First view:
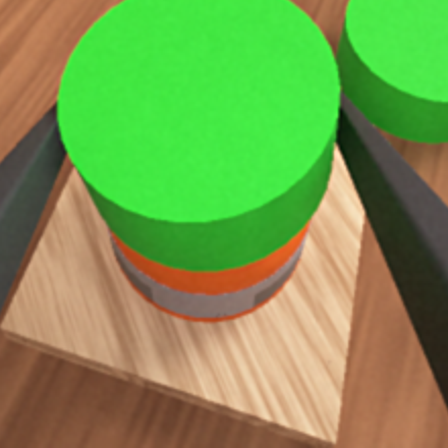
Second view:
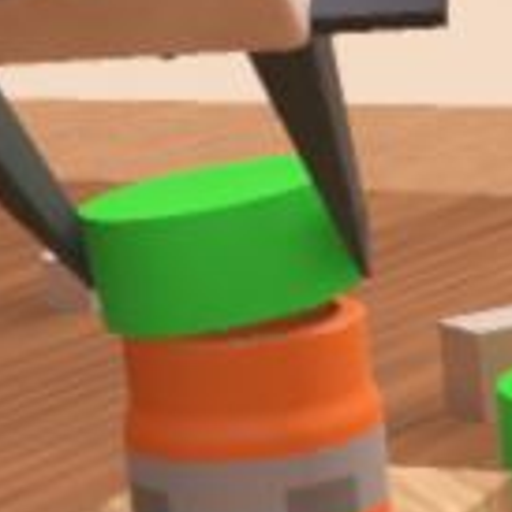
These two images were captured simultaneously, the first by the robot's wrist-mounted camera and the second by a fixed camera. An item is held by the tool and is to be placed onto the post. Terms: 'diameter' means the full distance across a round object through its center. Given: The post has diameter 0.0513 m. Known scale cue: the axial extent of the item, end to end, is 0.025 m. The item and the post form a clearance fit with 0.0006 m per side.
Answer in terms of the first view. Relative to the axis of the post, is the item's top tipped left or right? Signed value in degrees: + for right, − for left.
-6
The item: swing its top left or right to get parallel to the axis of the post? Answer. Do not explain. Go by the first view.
right
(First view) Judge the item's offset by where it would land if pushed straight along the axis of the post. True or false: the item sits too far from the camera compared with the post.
False
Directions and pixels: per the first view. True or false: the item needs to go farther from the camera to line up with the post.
True
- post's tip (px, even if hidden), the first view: [208, 132]
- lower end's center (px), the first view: [208, 142]
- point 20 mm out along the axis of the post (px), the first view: [209, 84]
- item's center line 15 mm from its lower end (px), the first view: [201, 107]
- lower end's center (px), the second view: [234, 300]
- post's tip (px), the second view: [242, 315]
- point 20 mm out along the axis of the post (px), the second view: [232, 223]
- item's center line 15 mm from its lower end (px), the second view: [219, 230]
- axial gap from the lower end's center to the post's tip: 4.6 mm
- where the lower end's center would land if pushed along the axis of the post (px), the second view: [236, 321]
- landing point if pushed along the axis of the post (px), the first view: [208, 152]
